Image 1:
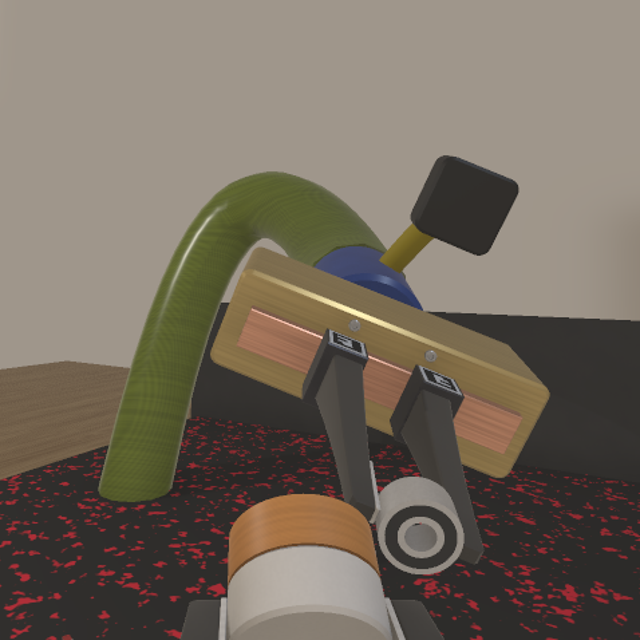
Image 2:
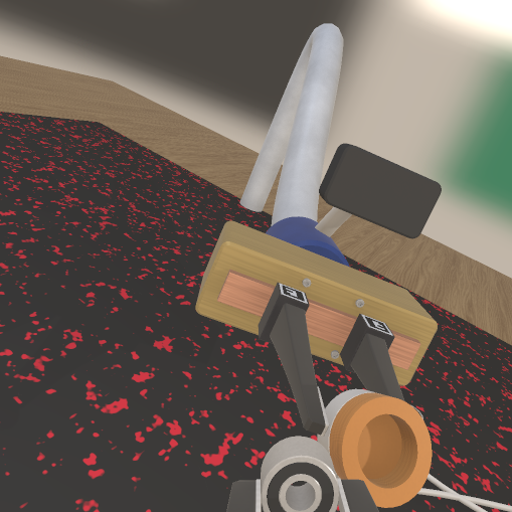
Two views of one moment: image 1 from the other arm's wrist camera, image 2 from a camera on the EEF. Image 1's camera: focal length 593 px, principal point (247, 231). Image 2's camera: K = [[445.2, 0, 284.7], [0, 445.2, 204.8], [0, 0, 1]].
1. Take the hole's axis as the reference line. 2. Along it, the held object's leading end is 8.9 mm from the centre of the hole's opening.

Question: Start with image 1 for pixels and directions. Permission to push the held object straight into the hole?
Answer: No. Tilt the held object's rear end 2.3° left and 20.3° to the near side, pivoting on its leading end. Move the held object 29 mm left and 19 mm to the near side. Then slide it straight in.
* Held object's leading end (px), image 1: (420, 537)
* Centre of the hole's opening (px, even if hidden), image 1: (300, 540)
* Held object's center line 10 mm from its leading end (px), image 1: (414, 512)
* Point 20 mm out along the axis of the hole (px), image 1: (294, 467)
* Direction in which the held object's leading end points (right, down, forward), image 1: [-0.11, 0.17, -0.98]
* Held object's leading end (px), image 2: (297, 472)
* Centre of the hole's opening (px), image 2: (388, 450)
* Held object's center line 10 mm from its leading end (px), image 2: (300, 495)
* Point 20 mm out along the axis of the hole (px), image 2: (421, 467)
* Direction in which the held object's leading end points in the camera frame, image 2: [-0.05, 0.00, 1.00]
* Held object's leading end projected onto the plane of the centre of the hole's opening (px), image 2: (288, 464)
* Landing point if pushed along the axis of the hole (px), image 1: (430, 572)
